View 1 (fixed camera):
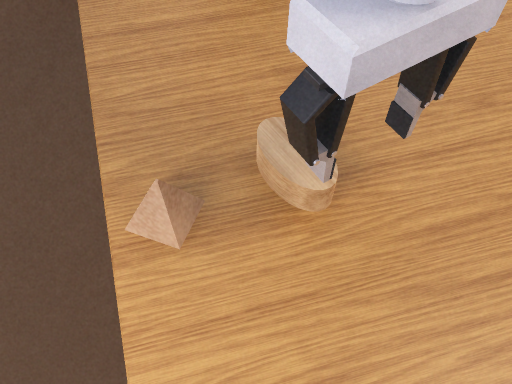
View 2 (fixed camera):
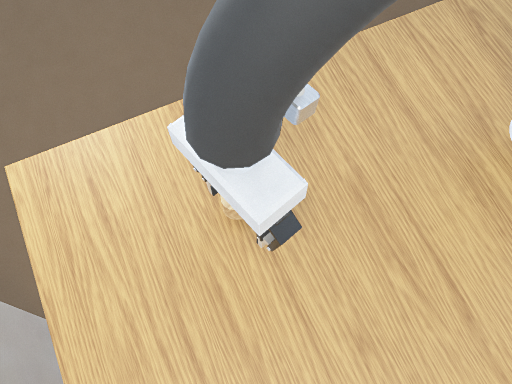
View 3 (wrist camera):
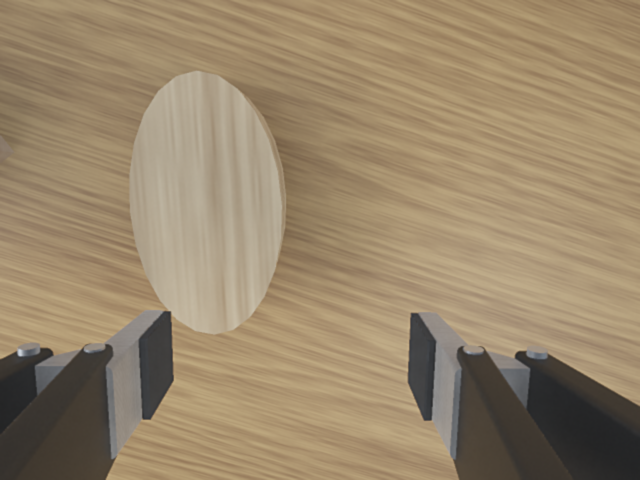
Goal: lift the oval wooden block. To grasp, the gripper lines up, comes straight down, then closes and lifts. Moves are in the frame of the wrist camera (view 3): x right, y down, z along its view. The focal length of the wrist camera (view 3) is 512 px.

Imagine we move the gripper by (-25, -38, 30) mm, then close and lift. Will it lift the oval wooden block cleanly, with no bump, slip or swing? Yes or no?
Yes

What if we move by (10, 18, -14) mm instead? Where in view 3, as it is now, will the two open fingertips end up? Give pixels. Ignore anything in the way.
(195, 419) and (452, 420)

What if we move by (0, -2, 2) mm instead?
(174, 339) and (407, 340)
